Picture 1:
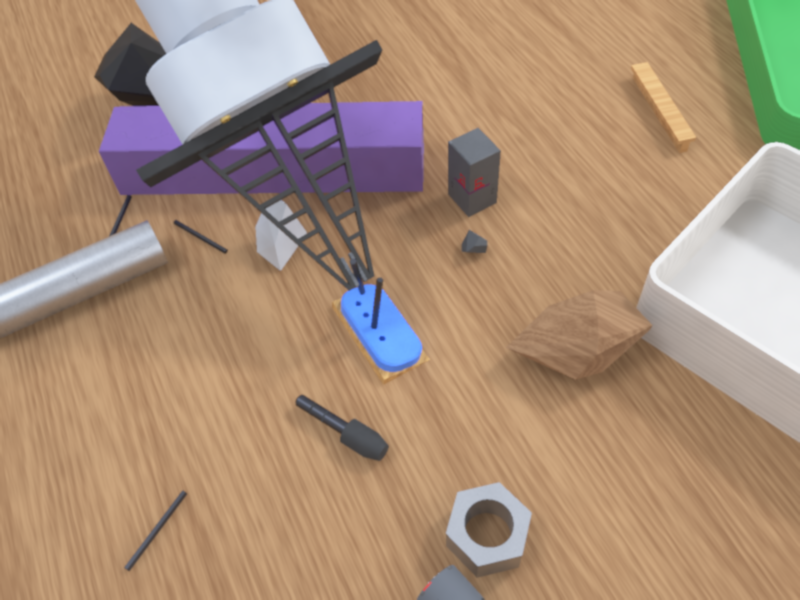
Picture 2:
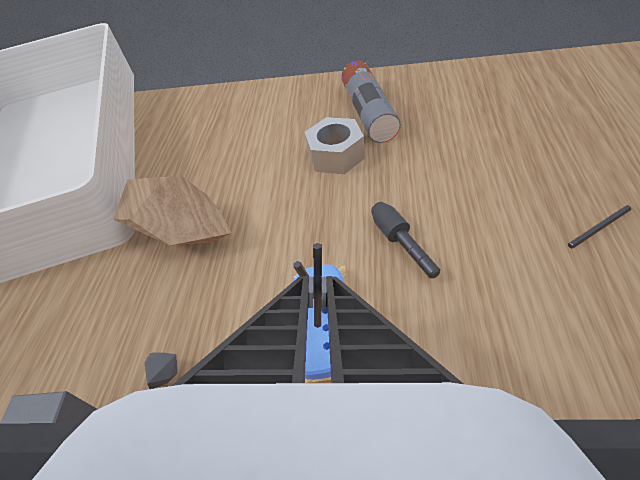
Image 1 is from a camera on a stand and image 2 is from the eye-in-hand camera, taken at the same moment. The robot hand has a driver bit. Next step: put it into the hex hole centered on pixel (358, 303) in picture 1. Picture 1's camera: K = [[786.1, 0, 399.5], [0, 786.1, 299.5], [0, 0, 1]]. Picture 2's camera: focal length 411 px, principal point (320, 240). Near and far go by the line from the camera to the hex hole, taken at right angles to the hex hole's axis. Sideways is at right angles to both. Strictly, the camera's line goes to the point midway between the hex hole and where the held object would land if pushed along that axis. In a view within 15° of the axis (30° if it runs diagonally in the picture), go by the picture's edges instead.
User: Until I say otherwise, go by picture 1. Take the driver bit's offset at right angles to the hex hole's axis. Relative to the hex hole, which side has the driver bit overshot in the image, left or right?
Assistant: Right
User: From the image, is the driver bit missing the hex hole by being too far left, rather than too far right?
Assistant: No
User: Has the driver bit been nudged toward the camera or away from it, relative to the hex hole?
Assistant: Toward it
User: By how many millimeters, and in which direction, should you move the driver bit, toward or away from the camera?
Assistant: 2.8 mm away from the camera
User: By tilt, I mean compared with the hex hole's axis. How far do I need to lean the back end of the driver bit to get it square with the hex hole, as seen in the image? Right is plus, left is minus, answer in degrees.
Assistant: 8.1°
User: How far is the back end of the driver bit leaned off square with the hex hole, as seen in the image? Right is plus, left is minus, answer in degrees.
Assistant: -8.1°
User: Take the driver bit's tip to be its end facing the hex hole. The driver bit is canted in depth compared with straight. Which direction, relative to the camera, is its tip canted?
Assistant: Away from the camera
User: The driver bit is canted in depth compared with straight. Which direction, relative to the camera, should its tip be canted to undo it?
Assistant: Toward the camera
